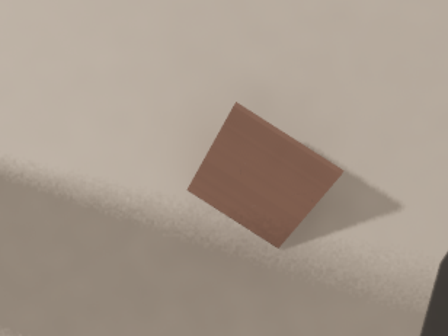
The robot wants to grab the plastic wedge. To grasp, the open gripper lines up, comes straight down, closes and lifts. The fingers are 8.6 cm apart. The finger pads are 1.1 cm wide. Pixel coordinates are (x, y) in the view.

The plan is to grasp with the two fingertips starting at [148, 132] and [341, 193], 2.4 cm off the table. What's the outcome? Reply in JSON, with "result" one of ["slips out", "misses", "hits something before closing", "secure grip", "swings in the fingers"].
{"result": "secure grip"}
